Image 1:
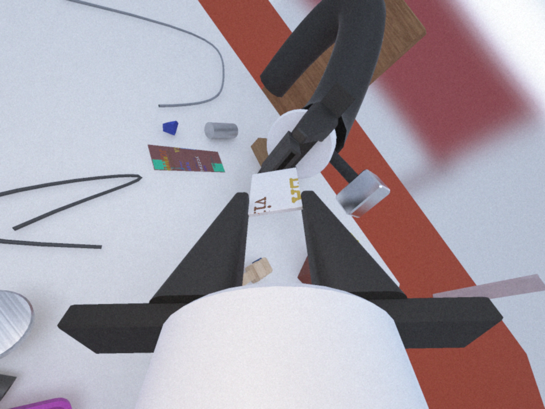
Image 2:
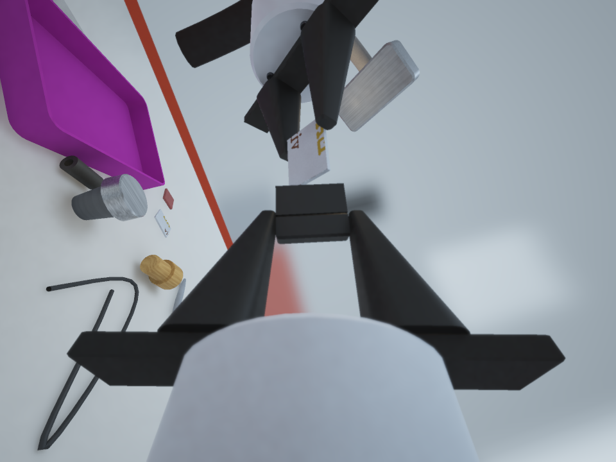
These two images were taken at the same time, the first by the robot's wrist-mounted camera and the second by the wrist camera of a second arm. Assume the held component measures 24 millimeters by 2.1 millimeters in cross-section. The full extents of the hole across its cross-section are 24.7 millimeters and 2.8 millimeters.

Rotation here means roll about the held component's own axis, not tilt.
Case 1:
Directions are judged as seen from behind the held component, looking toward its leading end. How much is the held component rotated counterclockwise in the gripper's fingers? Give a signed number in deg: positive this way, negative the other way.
9.0
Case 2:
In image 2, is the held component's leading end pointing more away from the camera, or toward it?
toward
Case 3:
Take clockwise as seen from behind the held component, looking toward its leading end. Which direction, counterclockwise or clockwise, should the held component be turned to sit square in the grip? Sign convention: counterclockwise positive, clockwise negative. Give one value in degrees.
-9.0
